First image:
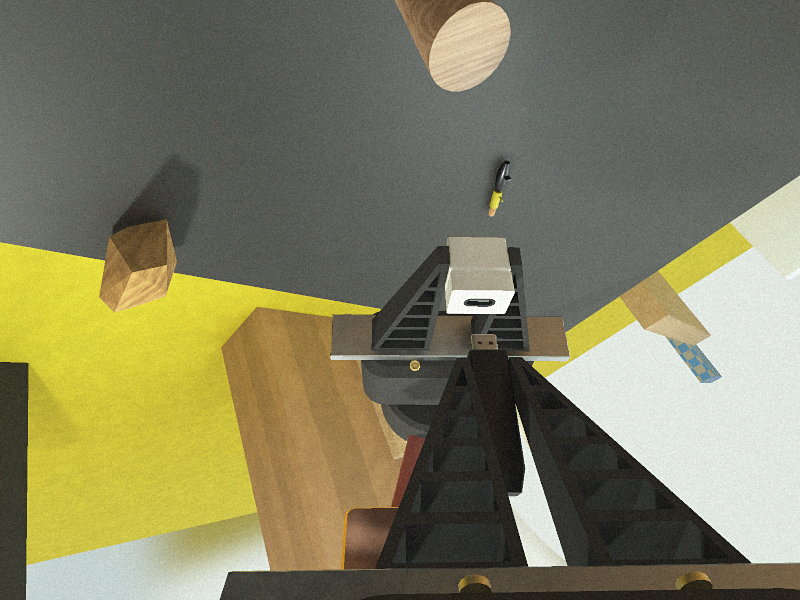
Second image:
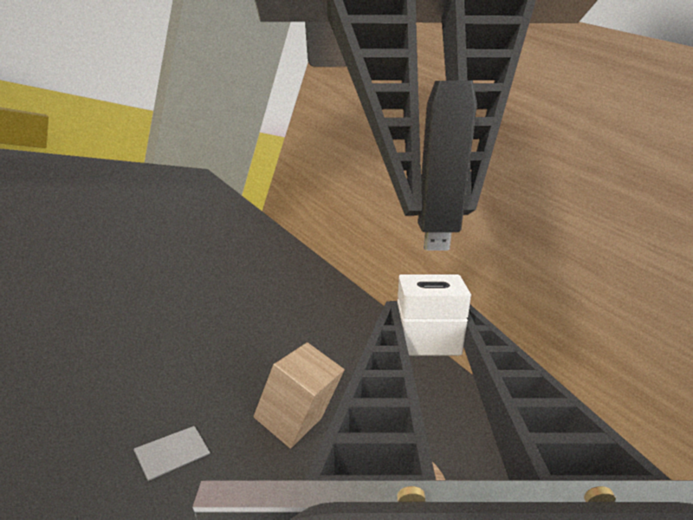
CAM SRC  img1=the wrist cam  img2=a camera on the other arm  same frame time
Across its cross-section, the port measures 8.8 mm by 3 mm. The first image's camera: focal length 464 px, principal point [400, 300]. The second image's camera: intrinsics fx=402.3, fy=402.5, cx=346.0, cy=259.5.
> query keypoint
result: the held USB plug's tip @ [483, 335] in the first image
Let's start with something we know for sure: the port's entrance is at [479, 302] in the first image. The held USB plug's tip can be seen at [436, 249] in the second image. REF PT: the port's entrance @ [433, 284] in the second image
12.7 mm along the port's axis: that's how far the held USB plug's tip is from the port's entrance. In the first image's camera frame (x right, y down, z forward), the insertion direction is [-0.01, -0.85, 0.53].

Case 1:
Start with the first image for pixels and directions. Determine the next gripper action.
It's lined up and straight, so guide it straight in.
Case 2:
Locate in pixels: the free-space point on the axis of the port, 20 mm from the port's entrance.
[486, 355]
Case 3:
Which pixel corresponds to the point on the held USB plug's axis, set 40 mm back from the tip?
[499, 460]
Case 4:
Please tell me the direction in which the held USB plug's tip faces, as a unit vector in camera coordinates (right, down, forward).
[-0.02, -0.85, 0.53]
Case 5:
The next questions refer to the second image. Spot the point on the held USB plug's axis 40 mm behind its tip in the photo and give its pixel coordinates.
[449, 115]
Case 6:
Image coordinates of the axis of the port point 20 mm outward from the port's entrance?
[439, 227]
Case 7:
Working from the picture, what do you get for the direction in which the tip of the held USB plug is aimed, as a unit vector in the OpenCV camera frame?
[0.00, 0.91, 0.40]
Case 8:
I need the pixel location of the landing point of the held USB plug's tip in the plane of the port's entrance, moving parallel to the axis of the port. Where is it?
[433, 284]
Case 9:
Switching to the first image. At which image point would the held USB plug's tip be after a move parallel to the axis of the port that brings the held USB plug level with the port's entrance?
[479, 302]
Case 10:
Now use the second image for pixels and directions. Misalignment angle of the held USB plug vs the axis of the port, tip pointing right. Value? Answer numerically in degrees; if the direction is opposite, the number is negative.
0
